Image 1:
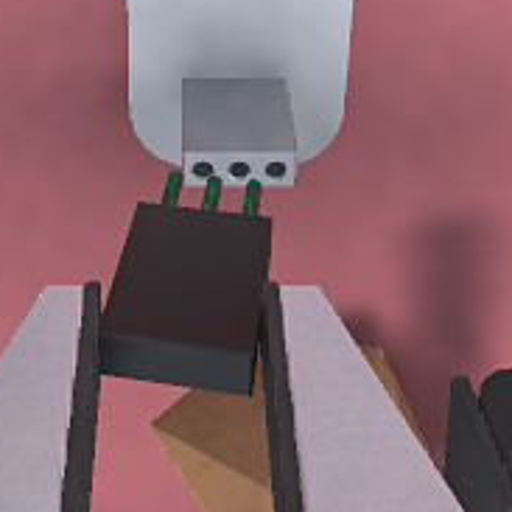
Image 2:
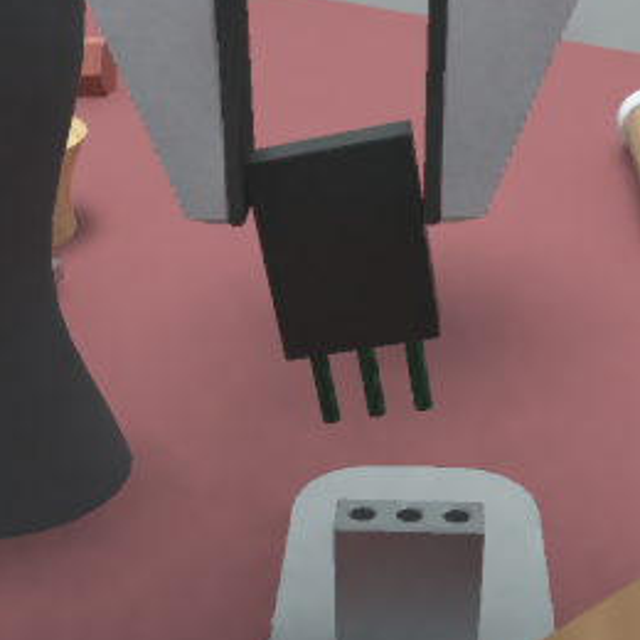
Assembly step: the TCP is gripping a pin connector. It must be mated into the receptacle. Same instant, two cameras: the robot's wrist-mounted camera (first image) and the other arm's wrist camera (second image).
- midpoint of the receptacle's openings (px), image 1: (239, 171)
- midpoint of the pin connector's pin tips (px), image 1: (215, 181)
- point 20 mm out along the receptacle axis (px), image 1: (247, 280)
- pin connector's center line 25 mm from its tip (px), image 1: (181, 330)
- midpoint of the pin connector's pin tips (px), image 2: (377, 413)
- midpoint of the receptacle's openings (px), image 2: (409, 513)
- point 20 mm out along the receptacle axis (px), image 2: (413, 345)
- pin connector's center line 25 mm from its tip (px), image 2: (336, 189)
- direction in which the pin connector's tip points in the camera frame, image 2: [0.22, 0.85, 0.49]
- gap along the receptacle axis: 9 mm
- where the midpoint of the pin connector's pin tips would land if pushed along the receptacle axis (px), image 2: (377, 483)
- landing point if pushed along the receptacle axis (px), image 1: (213, 136)

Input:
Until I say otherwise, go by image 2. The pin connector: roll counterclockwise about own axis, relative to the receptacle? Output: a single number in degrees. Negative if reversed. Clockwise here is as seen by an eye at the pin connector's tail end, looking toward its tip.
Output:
0

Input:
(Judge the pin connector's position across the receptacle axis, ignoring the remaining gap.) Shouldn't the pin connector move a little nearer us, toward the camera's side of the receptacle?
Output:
Yes

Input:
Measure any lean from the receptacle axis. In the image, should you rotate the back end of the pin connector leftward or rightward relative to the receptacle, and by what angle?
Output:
Rightward, 10°

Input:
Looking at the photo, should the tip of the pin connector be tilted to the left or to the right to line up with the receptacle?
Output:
To the left.

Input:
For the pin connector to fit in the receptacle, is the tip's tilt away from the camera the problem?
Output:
No

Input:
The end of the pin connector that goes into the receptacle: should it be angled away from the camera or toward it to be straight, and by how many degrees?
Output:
Away from the camera, 2°

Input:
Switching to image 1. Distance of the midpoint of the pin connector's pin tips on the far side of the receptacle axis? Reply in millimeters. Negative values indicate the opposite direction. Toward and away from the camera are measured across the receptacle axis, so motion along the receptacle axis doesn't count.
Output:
-6

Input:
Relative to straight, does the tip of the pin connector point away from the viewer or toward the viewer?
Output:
away

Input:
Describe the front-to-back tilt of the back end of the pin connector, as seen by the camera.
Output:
Leaning toward the camera
